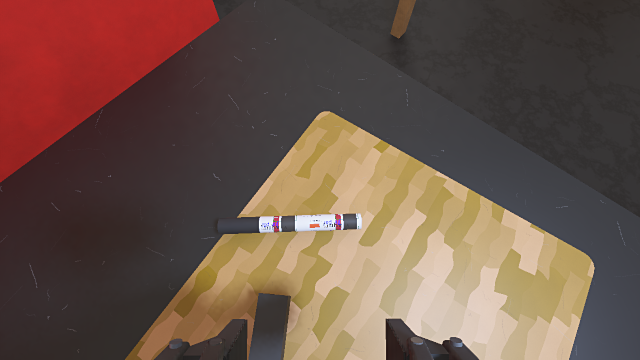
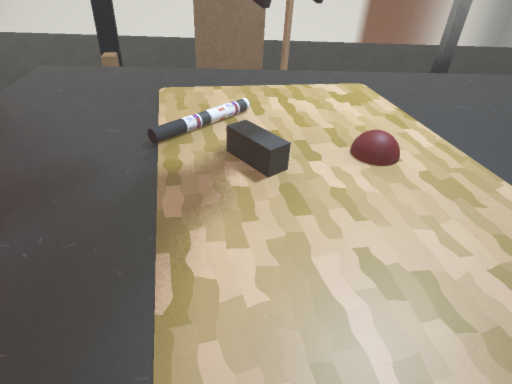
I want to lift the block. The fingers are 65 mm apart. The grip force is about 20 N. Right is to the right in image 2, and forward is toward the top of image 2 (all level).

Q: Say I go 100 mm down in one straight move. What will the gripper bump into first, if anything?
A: Nothing
